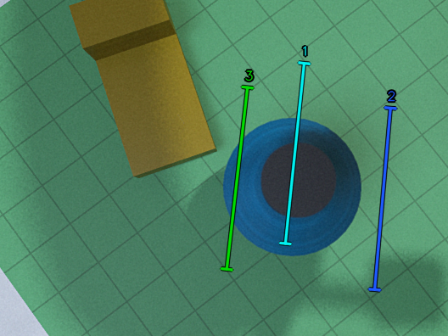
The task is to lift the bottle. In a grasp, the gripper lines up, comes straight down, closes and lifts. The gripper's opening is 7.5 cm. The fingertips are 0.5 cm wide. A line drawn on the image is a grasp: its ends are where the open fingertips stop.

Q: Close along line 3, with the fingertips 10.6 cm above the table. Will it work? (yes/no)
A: no
